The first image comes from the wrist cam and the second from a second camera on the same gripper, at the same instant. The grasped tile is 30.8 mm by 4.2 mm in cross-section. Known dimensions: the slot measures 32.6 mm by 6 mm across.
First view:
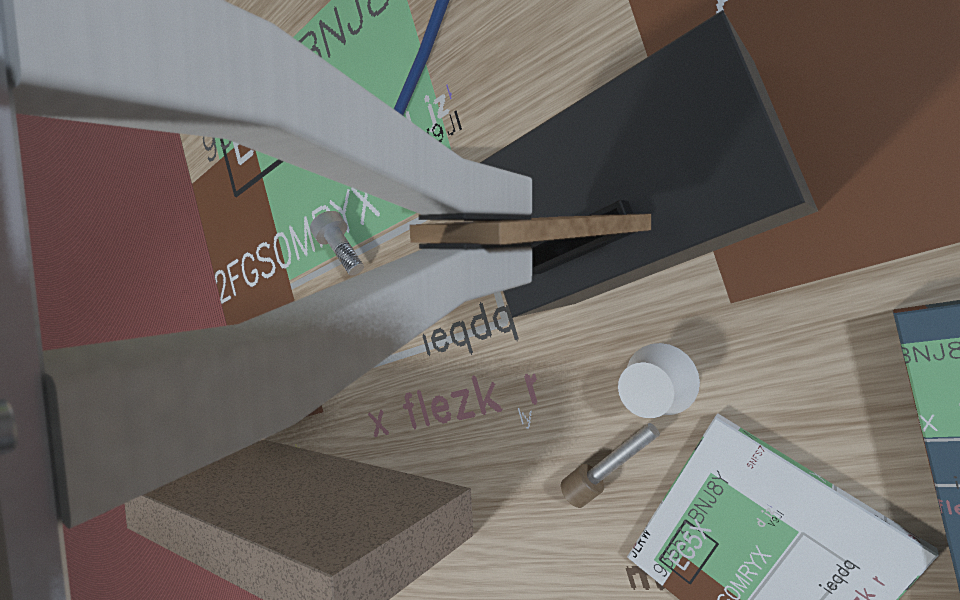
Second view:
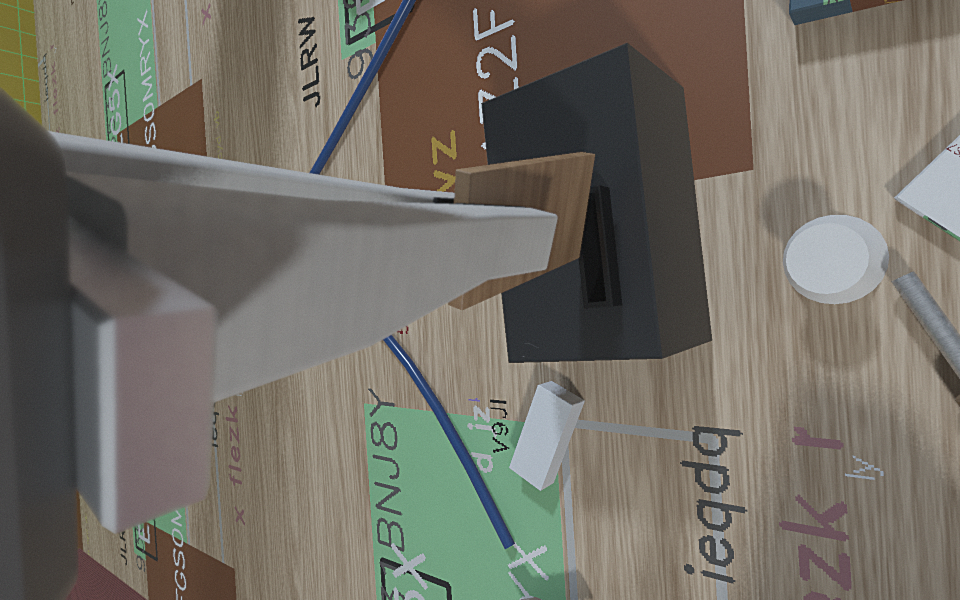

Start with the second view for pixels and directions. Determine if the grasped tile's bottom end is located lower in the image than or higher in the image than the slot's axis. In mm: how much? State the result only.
11.8 mm higher

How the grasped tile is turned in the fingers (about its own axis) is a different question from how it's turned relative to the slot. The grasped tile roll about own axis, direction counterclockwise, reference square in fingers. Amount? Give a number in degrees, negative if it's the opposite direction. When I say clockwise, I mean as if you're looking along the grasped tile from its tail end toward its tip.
0

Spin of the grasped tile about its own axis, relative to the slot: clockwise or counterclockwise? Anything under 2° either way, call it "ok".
Clockwise

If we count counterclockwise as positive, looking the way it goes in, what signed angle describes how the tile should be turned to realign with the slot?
23°

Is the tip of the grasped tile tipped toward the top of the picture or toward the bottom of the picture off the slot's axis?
Up

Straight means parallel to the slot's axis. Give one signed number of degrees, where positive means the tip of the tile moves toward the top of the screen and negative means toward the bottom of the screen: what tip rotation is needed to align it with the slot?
-13

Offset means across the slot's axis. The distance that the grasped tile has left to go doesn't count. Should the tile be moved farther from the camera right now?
No

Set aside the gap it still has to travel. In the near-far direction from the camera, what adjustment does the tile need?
Move it nearer the camera.
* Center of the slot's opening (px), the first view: (572, 239)
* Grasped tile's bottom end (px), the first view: (602, 222)
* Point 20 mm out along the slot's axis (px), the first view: (541, 239)
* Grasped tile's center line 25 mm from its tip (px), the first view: (546, 226)
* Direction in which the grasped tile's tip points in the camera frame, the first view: [0.74, -0.14, 0.66]
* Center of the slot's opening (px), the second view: (591, 248)
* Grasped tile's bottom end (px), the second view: (580, 206)
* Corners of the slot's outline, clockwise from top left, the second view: (576, 196), (594, 192), (606, 300), (588, 302)
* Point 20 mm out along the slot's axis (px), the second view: (557, 245)
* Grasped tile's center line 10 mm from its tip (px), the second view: (564, 211)
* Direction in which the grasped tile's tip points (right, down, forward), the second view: [0.60, -0.27, 0.75]
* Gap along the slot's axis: 3.9 mm
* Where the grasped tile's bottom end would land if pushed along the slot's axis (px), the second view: (586, 207)
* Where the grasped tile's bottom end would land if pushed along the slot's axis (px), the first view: (607, 223)

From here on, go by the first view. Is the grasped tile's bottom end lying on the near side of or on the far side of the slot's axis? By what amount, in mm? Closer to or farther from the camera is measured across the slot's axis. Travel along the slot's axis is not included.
11.1 mm to the near side

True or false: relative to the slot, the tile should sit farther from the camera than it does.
True
